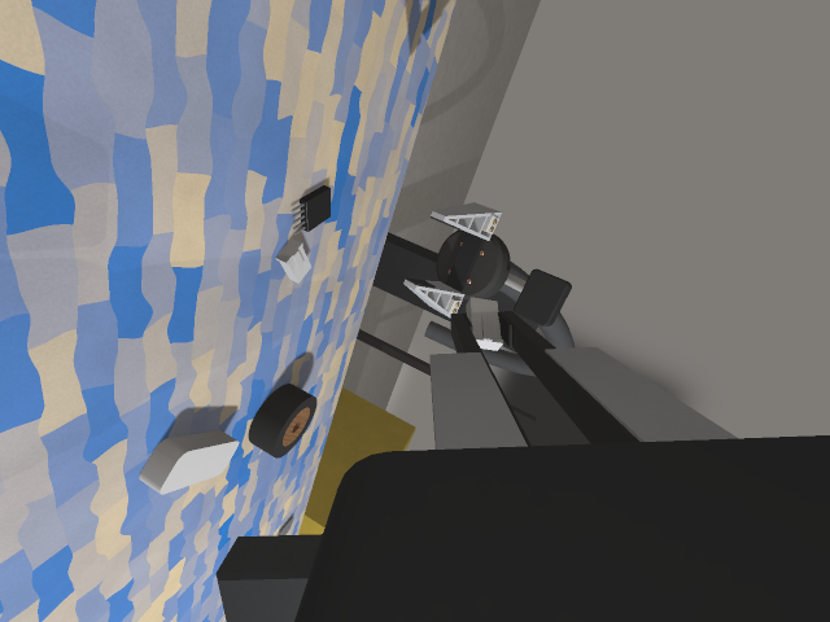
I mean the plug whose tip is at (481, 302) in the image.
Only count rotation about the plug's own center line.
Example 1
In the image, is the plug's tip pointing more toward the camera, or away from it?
away

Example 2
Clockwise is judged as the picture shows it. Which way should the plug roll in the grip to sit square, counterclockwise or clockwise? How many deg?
counterclockwise, 14°
